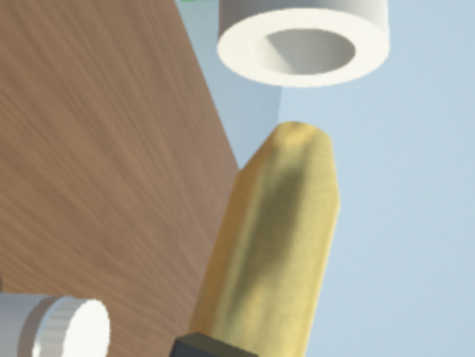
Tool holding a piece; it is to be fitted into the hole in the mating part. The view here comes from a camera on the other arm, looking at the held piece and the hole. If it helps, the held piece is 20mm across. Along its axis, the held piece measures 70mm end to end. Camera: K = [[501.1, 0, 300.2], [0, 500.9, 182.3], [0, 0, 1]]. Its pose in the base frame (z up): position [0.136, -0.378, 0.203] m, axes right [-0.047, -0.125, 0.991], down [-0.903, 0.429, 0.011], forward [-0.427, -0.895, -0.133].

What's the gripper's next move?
Swing the piece's rear end 15 deg to the right and 9 deg away from the viewer, pivoting on its leading end. Shift the piece 1.8 mm toward the viewer. Then slide it straight in.
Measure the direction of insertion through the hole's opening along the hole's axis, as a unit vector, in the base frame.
[0.80, -0.60, -0.04]
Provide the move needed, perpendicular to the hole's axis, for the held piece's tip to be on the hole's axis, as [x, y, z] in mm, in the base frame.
[1.1, 1.4, 0.3]
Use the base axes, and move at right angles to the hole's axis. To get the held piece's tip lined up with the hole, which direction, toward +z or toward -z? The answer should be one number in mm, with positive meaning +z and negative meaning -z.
0.3
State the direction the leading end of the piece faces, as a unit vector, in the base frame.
[0.66, -0.72, 0.19]
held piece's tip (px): (303, 136)
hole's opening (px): (303, 54)
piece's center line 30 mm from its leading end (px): (261, 288)
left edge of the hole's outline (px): (251, 54)
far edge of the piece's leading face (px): (302, 148)
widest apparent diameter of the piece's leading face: 58 px
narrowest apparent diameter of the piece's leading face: 25 px
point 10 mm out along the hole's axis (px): (303, 102)
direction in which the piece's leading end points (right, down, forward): [0.25, -0.91, 0.34]
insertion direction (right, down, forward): [-0.01, -0.98, 0.20]
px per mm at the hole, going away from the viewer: 2.3
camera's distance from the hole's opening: 10.2 cm
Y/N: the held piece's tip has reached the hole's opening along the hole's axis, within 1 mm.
no
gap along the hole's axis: 16.2 mm
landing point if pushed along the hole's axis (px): (302, 58)
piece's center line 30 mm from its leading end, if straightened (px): (304, 295)
